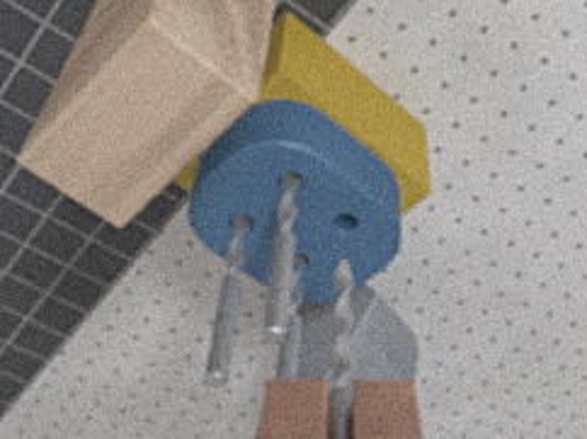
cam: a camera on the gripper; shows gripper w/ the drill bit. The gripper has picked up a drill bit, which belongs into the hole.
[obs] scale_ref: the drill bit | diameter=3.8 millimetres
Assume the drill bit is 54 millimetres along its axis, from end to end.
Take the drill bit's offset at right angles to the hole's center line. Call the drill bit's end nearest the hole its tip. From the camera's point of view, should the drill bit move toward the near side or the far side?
Toward the far side.
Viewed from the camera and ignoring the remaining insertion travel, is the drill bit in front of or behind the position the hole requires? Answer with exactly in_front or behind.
in_front
